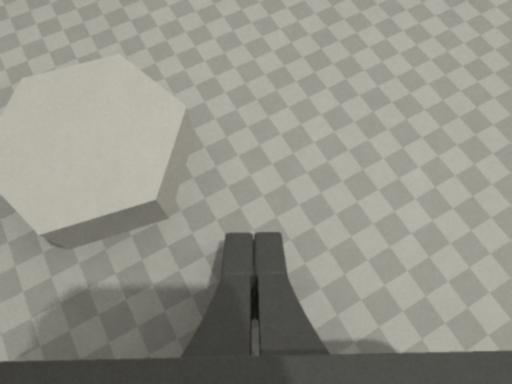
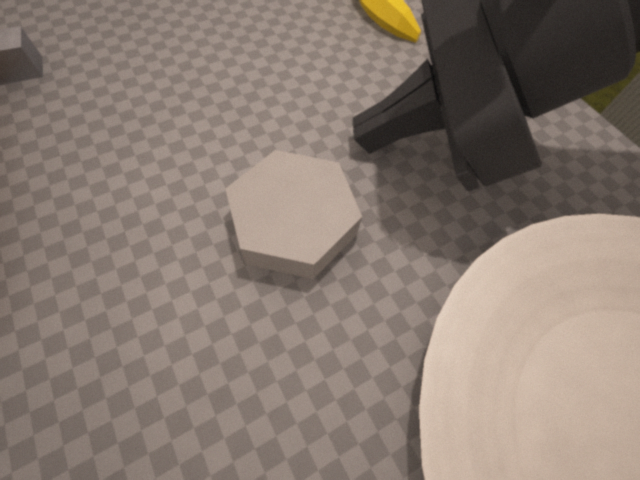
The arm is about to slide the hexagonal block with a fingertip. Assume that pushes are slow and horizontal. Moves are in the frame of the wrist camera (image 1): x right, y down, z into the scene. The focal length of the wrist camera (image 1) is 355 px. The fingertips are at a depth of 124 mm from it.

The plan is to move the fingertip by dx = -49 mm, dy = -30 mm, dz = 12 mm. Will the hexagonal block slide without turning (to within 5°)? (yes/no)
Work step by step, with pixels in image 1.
The push goes from (253, 254) to (127, 171).
In image 1, it goes mostly left.
The center of mass is at (95, 148). Projected to the push's height, it's at (98, 151).
The push's line passes through the center of mass.
Pushing left, through the center of mass, slides it with almost no turn.
Answer: yes
